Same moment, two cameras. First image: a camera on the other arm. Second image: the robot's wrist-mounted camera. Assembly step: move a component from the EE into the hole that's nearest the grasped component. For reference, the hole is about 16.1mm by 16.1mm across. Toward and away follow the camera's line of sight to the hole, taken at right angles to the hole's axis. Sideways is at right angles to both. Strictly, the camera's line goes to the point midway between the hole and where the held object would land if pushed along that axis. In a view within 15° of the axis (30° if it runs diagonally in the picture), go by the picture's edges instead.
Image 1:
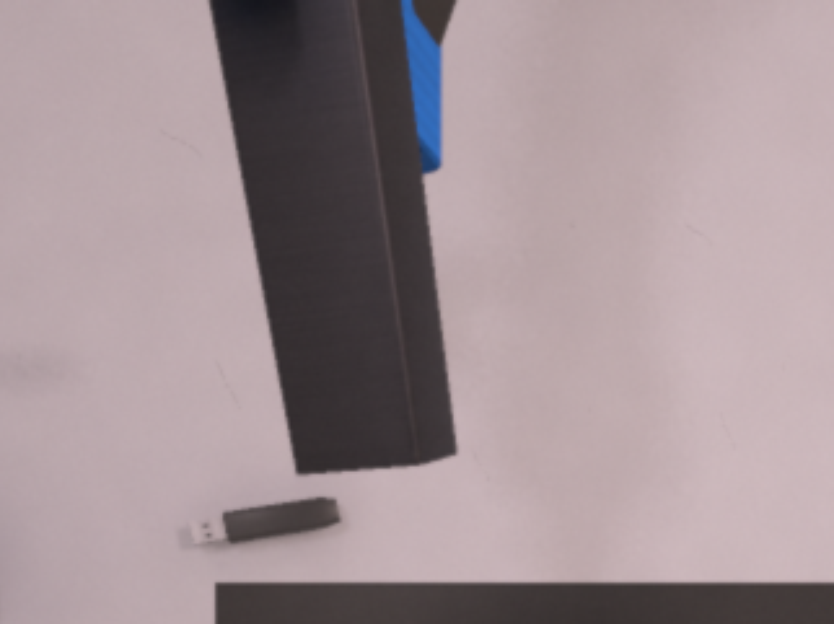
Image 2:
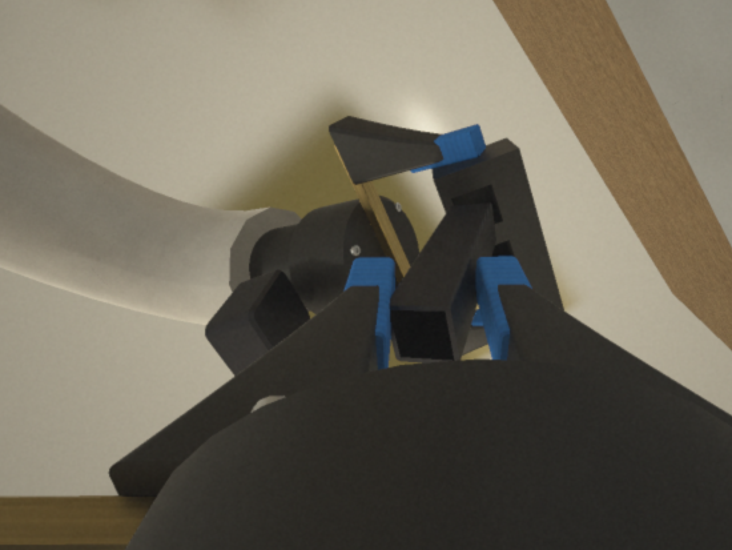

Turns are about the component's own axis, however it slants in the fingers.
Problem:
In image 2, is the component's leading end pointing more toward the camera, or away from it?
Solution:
away

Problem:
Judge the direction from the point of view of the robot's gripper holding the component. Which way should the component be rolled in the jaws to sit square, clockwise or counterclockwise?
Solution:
clockwise

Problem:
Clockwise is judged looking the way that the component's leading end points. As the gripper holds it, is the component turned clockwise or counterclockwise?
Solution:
counterclockwise
